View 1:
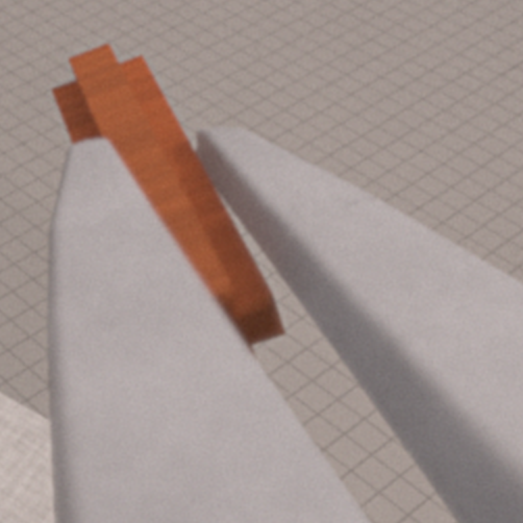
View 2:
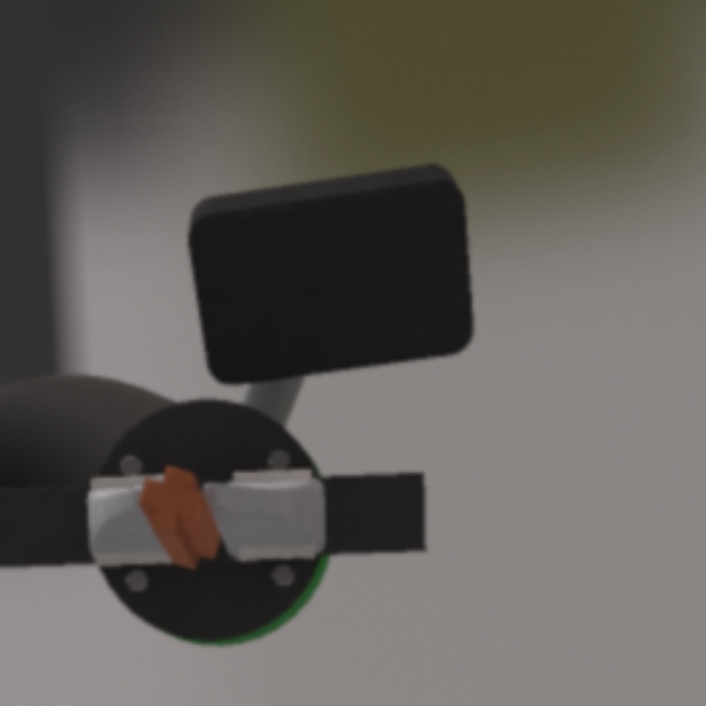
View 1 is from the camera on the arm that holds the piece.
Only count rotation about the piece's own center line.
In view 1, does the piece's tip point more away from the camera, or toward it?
away
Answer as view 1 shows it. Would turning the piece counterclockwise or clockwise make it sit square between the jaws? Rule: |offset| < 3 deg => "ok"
clockwise
